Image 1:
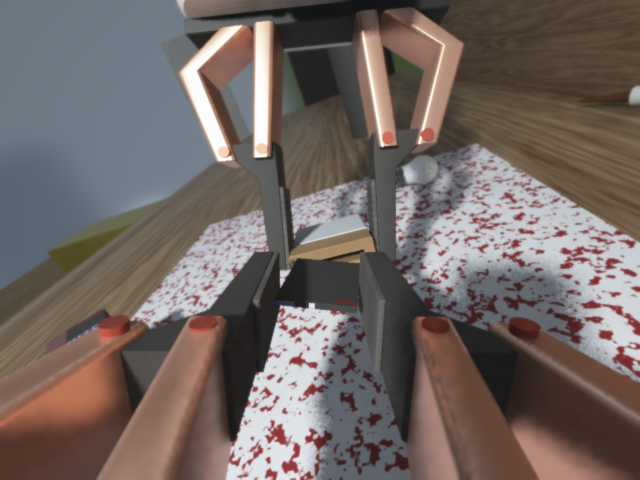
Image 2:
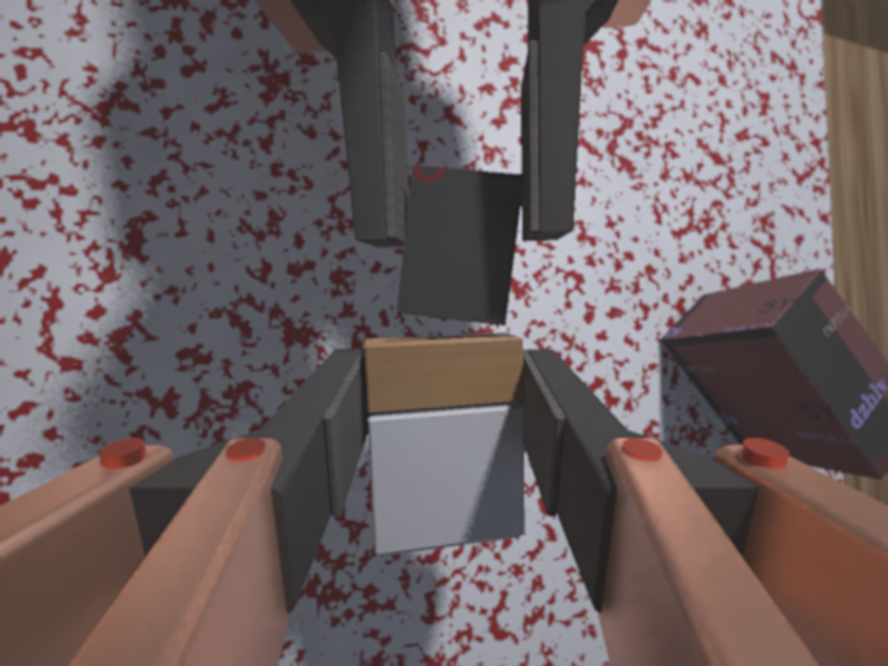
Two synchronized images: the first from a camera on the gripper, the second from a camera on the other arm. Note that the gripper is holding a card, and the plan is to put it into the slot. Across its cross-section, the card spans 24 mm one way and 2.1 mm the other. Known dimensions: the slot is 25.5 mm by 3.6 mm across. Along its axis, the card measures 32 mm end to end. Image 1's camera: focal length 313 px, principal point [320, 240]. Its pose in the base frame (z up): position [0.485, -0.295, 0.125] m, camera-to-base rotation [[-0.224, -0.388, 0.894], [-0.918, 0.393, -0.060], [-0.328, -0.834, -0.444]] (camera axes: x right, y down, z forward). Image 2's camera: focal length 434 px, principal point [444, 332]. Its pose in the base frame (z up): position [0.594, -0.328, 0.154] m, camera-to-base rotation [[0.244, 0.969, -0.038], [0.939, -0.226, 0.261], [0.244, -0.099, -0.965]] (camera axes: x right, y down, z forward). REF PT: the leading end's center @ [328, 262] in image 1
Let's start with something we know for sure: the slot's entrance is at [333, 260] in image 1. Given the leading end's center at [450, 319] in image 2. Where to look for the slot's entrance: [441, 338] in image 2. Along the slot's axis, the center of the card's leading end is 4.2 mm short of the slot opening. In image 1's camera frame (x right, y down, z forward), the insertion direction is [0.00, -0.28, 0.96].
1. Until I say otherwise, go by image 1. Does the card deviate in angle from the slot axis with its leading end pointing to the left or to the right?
right
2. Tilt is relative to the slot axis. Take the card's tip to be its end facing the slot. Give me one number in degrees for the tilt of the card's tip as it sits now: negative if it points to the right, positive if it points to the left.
-8°
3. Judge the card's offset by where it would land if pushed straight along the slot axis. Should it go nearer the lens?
No
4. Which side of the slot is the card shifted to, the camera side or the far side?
The camera side, 1.0 mm.
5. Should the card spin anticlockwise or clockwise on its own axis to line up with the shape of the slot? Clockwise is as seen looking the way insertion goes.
anticlockwise
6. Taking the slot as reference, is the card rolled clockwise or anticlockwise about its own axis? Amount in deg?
clockwise, 17°
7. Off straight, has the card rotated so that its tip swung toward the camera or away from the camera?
Toward the camera
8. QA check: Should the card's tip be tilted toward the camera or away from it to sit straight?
The tip should be tilted 2° away from the camera.
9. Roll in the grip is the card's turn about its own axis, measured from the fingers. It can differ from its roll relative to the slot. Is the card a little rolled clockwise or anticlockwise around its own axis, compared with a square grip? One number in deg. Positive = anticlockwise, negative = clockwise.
-1
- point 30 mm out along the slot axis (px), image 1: [337, 294]
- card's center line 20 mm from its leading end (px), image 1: [320, 287]
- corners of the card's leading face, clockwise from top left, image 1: [297, 257], [360, 263], [359, 268], [297, 262]
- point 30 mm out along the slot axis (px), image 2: [437, 199]
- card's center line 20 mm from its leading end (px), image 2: [461, 227]
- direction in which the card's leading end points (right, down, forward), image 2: [-0.12, 0.99, 0.07]
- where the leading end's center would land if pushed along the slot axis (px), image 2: [451, 338]
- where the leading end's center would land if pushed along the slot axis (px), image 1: [328, 259]
